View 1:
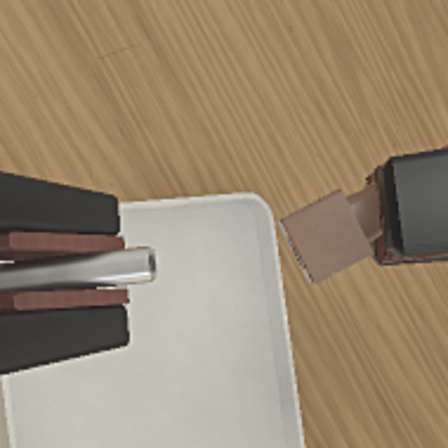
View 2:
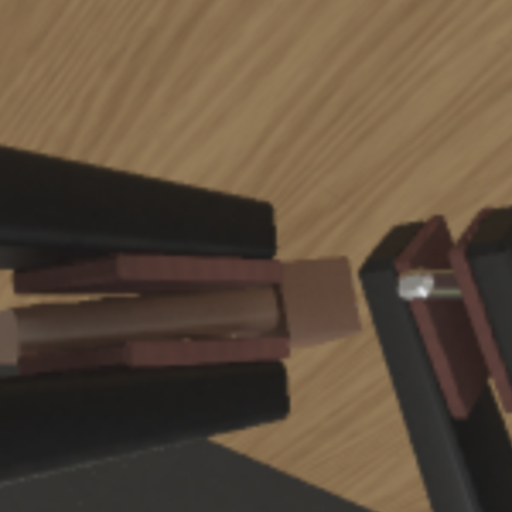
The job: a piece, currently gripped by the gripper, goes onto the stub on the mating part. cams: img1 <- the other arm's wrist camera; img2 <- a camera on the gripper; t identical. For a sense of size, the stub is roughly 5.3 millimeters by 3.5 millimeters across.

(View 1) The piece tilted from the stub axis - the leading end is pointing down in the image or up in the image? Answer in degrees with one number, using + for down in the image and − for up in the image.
21
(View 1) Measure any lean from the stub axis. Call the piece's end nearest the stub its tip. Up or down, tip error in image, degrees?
Down 21°
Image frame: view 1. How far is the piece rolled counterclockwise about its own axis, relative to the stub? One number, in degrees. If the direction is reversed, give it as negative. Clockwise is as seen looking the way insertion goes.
2
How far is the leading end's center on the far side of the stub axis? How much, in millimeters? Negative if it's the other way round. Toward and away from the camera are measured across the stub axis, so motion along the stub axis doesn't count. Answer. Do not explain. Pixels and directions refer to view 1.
-2.6
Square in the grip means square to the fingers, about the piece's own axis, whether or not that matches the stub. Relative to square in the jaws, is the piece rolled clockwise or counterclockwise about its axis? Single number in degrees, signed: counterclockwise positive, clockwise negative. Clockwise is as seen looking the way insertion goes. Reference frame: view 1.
6
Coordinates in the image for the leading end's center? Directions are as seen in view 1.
(294,252)
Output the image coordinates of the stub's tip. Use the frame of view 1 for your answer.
(155,263)
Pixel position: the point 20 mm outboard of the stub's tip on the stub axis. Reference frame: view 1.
(290,247)
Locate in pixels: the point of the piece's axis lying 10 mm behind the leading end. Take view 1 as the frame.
(355,220)
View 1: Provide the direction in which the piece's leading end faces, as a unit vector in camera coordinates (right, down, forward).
[-0.88, 0.46, -0.06]
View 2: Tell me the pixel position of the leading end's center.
(329,302)
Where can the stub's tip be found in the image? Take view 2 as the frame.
(411,283)
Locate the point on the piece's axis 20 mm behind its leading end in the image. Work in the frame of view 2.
(172,318)
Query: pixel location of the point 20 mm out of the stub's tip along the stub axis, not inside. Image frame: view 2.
(322,281)
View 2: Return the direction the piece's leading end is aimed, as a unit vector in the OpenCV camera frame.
[0.73, -0.06, 0.69]
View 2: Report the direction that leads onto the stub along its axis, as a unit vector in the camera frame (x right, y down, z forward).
[0.44, 0.03, 0.90]
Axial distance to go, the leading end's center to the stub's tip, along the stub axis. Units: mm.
20.3 mm
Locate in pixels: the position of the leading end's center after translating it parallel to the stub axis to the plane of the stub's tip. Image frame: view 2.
(419,302)
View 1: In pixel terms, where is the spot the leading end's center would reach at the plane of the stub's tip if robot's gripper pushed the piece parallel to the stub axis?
(155,268)
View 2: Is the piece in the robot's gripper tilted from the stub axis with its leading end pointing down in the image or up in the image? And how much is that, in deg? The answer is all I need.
up, 5°
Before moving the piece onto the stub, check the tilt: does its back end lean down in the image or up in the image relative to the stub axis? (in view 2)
down
